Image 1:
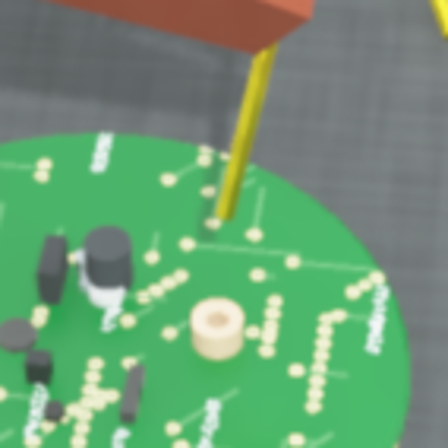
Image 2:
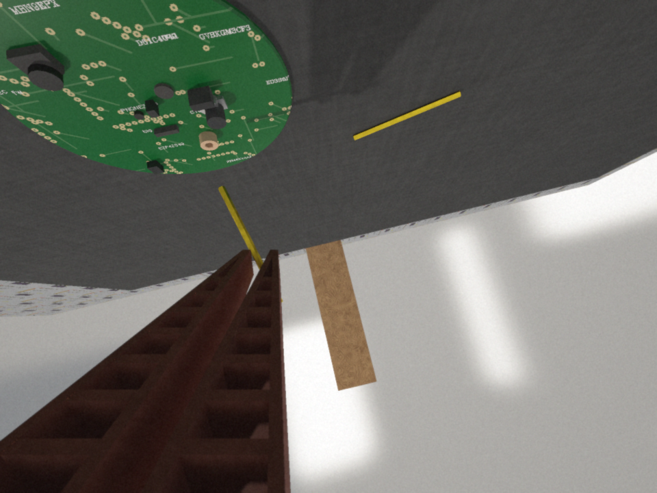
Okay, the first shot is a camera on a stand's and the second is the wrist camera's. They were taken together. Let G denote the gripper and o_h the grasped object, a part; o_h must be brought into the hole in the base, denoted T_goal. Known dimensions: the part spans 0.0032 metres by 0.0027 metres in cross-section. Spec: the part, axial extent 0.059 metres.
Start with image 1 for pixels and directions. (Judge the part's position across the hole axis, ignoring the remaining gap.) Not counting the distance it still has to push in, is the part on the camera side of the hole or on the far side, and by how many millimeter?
On the far side, 1.4 mm.
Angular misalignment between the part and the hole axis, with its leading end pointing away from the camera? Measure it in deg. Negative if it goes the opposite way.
-12
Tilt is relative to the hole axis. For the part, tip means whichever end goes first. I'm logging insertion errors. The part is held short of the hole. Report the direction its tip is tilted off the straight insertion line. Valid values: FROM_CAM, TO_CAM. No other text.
TO_CAM
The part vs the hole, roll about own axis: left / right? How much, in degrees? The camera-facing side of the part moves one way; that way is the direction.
Can't tell exactly from this view: probably between 24° left and 12° right. I'd look again from closer, or from another side.
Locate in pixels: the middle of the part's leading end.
[224, 216]
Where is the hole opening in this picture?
[217, 318]
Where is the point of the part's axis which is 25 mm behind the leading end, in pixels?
[260, 73]
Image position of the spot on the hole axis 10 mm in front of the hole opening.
[215, 273]
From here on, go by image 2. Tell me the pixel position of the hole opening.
[209, 145]
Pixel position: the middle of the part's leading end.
[221, 187]
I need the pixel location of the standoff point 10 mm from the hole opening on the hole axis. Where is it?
[212, 164]
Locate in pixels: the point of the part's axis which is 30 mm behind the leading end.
[251, 246]
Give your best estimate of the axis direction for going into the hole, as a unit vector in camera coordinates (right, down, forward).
[-0.23, -0.95, 0.21]
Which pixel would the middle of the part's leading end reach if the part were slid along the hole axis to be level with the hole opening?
[214, 146]
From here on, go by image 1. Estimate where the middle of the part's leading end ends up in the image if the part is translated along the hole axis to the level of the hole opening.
[227, 311]
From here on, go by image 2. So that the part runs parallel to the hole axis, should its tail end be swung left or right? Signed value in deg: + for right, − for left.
-16
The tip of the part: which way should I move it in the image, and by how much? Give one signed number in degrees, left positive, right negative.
-16°
